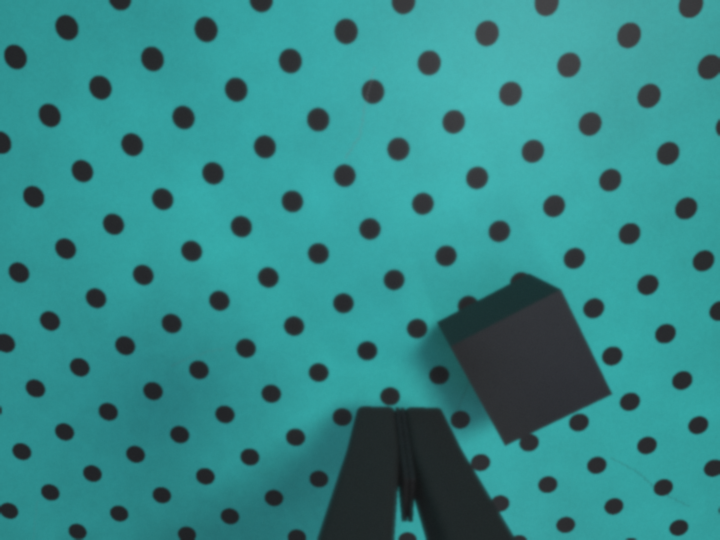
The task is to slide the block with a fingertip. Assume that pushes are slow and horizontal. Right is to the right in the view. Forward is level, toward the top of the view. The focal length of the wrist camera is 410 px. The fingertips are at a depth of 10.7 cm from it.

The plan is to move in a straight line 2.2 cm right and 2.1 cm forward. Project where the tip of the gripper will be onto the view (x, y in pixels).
(489, 350)

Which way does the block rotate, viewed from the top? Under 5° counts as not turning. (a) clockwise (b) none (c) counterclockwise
a

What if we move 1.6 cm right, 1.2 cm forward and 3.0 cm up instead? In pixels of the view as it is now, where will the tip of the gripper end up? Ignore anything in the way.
(502, 458)
